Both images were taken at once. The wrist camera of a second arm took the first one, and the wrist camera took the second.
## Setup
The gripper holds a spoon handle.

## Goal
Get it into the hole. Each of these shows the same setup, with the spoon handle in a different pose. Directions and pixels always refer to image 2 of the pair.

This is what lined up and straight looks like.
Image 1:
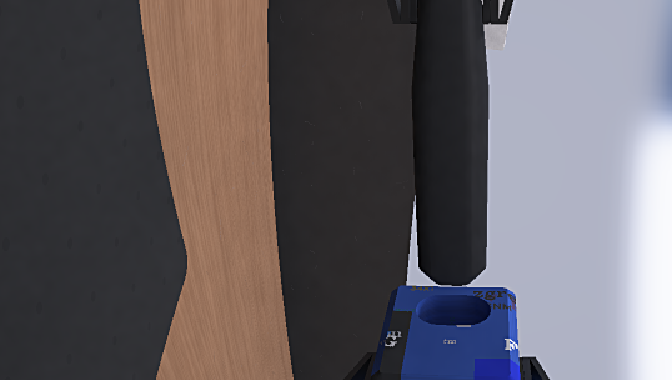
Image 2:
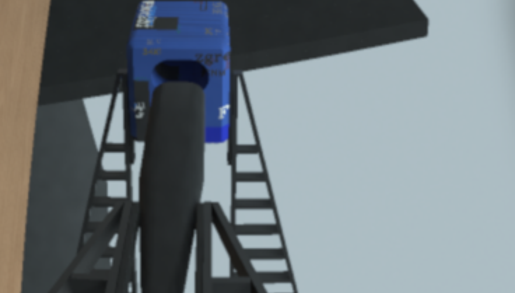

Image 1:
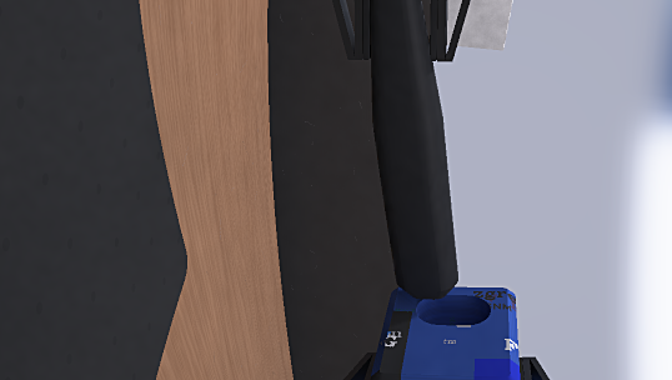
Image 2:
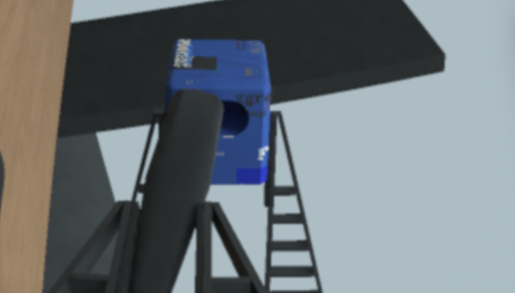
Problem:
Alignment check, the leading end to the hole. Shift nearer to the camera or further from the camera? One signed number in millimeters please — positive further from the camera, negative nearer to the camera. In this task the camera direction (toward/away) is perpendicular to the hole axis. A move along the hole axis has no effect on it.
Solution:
+6
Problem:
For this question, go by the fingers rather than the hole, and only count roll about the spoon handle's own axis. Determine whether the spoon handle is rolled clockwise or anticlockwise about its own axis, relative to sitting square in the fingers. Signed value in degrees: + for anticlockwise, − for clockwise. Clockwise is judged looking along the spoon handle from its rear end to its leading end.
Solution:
-8
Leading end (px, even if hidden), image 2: (198, 100)
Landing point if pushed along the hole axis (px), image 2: (198, 99)
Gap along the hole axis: 1 mm

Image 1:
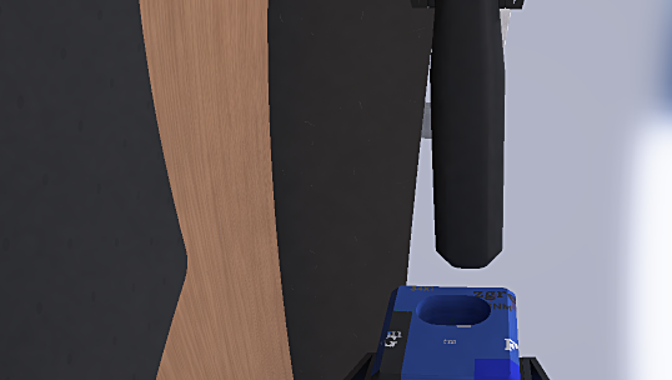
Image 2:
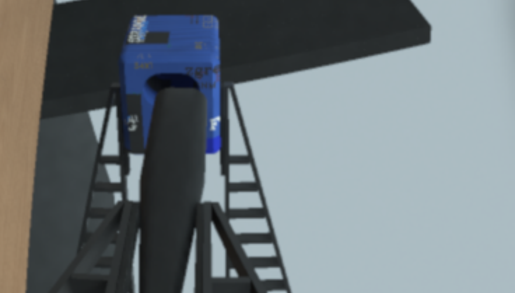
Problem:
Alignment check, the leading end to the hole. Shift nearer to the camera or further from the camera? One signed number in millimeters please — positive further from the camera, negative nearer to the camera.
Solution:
+4
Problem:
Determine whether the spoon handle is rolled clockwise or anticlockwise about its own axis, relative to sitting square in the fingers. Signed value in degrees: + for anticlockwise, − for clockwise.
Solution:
0
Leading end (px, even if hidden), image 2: (181, 97)
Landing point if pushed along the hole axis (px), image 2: (182, 80)
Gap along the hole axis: 12 mm
